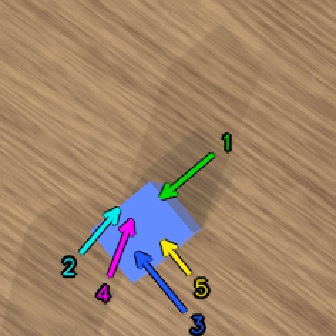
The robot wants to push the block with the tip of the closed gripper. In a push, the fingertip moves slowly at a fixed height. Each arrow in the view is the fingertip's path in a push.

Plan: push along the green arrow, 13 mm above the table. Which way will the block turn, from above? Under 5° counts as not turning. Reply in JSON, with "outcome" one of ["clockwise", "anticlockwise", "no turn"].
{"outcome": "anticlockwise"}
